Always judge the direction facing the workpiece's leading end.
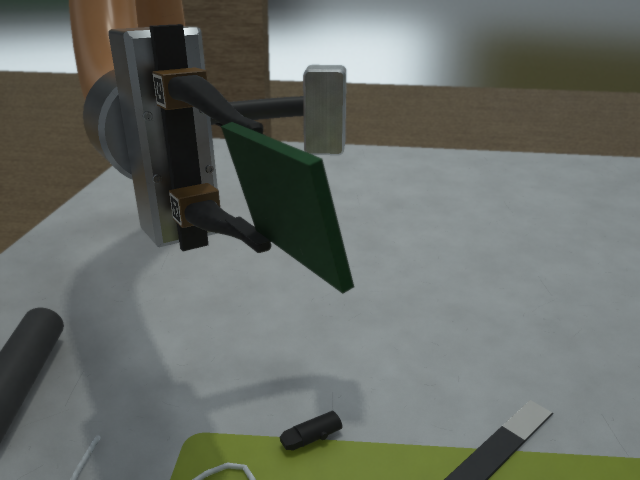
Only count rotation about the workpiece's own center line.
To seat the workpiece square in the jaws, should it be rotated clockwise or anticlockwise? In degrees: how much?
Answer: clockwise, 14°
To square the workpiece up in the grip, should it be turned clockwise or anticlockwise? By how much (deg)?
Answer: clockwise, 14°
